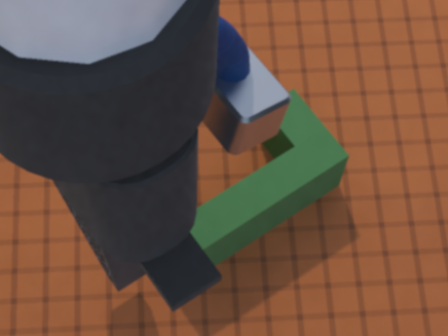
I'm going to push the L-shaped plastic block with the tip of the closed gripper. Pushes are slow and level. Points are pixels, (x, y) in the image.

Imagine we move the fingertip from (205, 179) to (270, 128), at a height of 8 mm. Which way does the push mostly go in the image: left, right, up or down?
right

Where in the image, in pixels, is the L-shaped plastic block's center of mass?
(265, 188)

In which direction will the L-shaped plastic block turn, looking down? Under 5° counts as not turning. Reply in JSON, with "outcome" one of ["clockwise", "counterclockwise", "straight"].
{"outcome": "clockwise"}
